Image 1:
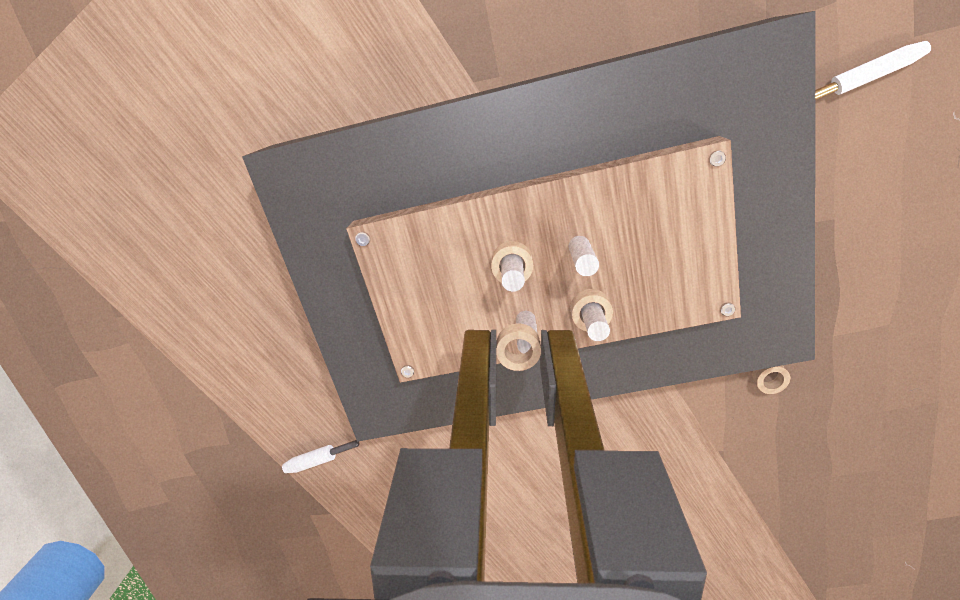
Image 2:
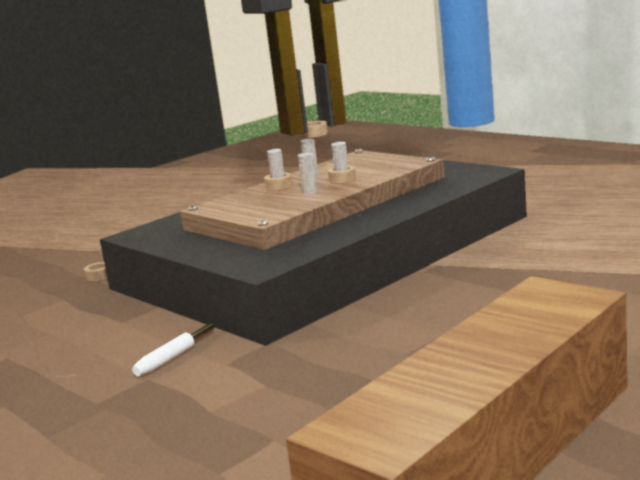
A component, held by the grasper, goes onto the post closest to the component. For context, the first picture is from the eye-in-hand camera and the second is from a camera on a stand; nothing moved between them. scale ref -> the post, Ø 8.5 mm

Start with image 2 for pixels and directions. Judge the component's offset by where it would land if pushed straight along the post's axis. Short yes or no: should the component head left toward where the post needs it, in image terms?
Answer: Yes

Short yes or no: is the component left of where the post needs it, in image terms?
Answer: No

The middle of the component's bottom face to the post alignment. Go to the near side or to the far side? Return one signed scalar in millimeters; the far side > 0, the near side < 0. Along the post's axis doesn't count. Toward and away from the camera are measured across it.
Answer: 0.4
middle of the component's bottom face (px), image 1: [518, 342]
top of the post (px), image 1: [528, 345]
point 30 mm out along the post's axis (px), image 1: [532, 387]
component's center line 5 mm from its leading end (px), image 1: [518, 348]
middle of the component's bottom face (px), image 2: [314, 134]
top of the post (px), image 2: [307, 140]
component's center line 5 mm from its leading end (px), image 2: [313, 127]
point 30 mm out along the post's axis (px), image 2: [301, 92]
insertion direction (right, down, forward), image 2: [0.12, 0.94, 0.31]
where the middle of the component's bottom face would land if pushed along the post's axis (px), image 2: [315, 139]
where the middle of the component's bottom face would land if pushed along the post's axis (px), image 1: [517, 338]
